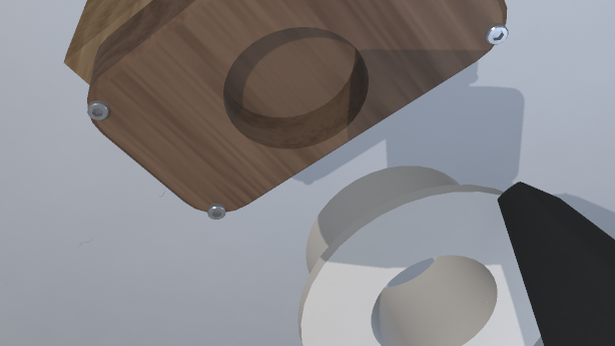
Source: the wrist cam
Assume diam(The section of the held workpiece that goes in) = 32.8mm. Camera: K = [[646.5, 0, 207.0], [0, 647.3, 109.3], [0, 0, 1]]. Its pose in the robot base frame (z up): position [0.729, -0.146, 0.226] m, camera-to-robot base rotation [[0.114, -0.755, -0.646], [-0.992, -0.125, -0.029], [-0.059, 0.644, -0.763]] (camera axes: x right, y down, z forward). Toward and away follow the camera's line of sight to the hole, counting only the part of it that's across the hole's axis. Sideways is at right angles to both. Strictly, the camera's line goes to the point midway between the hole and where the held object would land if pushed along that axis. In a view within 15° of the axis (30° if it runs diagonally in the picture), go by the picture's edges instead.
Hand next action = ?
Tilt the held workpiece's back end 8° to the left and 8° further from the camera, pivoting on its leading end. Shift the held workpiece 8.9 mm to the left and 9.6 mm nearer to the camera. Then push it straight in.
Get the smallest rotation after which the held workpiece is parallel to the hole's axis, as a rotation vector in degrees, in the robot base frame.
[-4, -11, -1]
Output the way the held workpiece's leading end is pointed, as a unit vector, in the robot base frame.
[-0.28, 0.16, -0.95]
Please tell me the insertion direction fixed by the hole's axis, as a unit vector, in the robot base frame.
[-0.10, 0.09, -0.99]
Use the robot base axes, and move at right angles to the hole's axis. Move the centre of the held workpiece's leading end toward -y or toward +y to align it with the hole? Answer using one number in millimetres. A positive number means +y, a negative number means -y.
12.2
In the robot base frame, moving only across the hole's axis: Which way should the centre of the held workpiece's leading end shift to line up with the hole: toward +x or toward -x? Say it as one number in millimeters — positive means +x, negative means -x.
4.5
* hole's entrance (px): x=295, y=91
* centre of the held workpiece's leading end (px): x=391, y=242
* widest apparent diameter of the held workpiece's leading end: 177 px
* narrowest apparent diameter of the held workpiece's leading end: 135 px
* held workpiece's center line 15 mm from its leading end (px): x=426, y=296
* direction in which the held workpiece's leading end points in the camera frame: [-0.13, -0.42, 0.90]
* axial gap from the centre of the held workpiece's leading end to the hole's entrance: 42.4 mm
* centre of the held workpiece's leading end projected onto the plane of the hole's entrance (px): x=342, y=111
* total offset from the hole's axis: 13.1 mm
